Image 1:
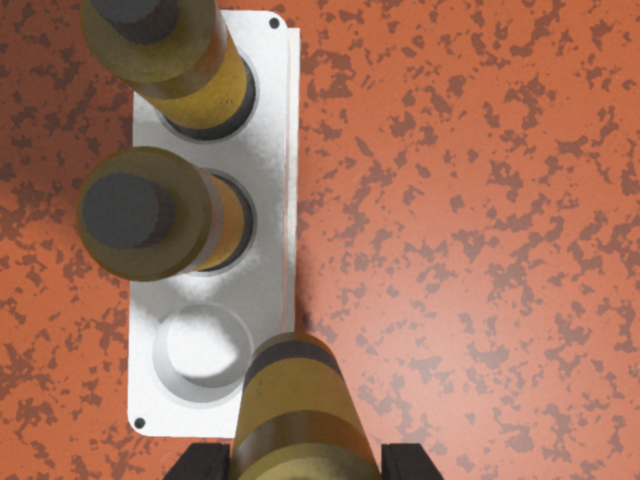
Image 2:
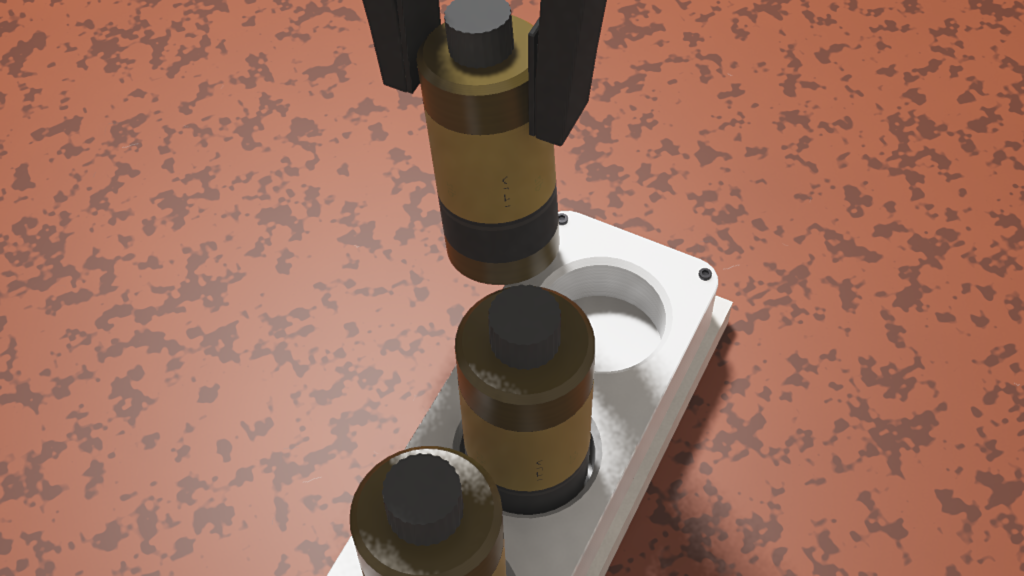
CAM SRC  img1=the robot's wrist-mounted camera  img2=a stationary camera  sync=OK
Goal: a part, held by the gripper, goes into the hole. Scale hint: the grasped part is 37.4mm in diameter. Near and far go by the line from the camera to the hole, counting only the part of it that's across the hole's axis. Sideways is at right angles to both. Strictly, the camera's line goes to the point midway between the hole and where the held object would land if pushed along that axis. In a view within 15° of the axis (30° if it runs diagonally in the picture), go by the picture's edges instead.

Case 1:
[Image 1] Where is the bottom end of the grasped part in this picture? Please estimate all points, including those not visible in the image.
(292, 376)

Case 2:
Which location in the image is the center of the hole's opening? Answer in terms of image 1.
(200, 354)

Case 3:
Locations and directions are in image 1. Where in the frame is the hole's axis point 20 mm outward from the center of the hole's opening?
(184, 369)

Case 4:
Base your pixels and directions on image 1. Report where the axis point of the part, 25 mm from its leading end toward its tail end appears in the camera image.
(295, 405)

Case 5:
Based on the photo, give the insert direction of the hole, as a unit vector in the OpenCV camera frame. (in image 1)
[0.00, 0.00, 1.00]

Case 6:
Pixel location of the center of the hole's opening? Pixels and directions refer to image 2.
(602, 313)

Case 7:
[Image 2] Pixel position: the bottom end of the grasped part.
(503, 246)

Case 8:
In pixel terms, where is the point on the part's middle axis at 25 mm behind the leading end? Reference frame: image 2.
(497, 192)

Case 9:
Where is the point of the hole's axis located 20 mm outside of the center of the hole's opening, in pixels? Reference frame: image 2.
(604, 277)

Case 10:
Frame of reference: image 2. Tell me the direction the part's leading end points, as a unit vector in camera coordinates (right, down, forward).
[0.07, 0.67, 0.74]

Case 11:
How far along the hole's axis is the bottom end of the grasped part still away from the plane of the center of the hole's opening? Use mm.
6 mm

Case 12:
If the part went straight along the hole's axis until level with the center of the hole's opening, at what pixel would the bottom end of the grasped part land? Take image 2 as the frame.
(504, 257)

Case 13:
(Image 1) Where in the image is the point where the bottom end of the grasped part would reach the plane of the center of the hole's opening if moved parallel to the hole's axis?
(293, 371)

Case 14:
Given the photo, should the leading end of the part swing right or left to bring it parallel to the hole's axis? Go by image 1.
right

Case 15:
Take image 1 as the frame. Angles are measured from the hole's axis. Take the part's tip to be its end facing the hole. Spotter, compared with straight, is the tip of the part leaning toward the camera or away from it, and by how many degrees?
Toward the camera, 2°

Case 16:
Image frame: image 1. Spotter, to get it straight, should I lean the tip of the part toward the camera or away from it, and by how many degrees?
Away from the camera, 2°
